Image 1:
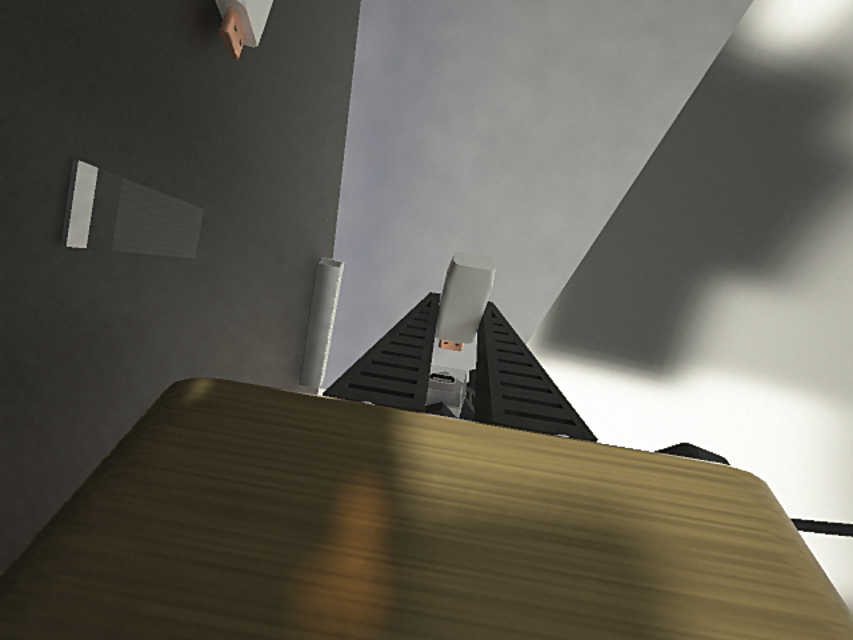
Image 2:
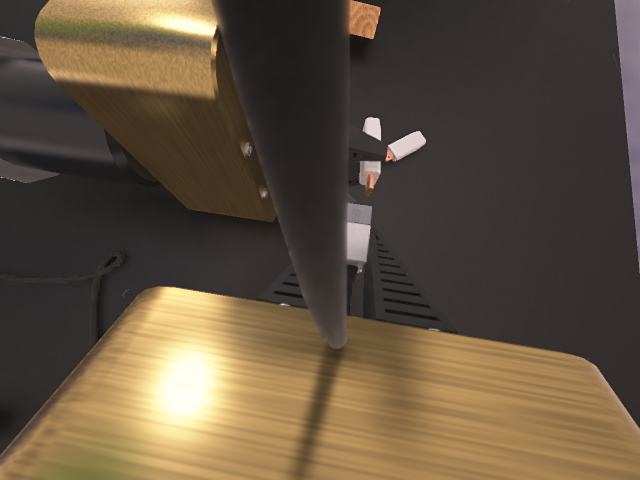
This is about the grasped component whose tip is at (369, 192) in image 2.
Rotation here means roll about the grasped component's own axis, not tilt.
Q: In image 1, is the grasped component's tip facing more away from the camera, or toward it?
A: Away

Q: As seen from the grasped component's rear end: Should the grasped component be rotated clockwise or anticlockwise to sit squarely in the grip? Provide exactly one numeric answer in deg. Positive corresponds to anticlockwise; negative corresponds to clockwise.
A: -2

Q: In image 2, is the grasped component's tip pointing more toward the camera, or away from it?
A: Toward

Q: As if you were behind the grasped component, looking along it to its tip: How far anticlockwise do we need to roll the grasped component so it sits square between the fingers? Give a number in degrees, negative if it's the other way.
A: -2
